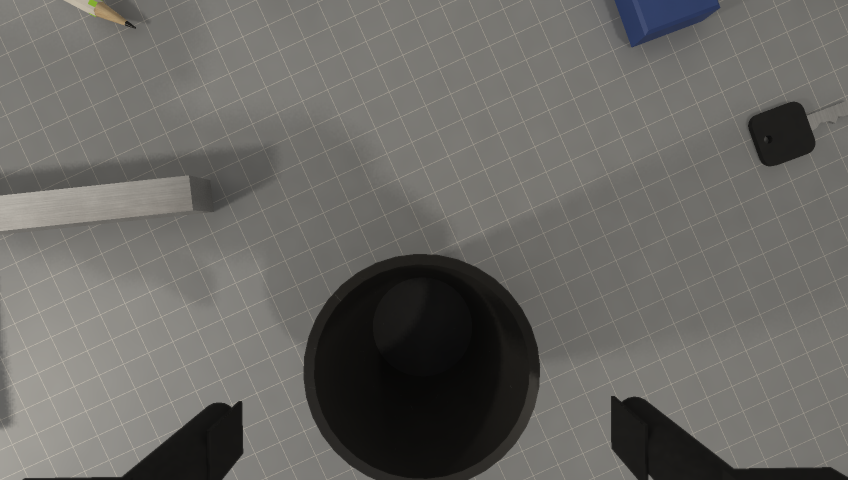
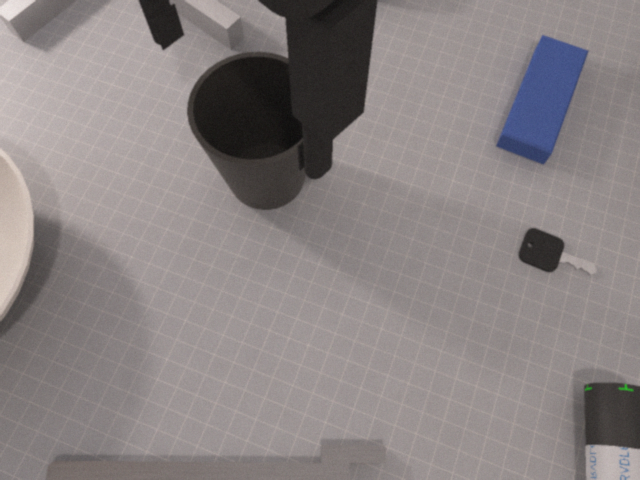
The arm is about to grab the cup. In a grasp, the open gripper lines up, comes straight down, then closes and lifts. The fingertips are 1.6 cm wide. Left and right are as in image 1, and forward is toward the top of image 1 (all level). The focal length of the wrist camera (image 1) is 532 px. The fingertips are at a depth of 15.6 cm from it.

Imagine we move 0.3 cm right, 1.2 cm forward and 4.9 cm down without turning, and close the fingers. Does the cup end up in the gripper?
Yes.
